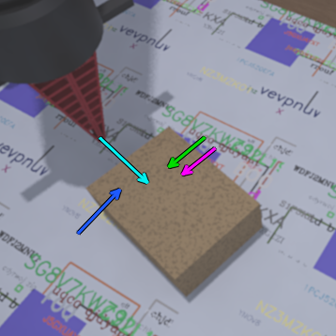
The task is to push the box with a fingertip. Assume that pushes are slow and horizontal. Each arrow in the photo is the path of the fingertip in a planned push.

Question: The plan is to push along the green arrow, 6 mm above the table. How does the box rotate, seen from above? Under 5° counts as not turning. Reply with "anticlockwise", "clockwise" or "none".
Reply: anticlockwise
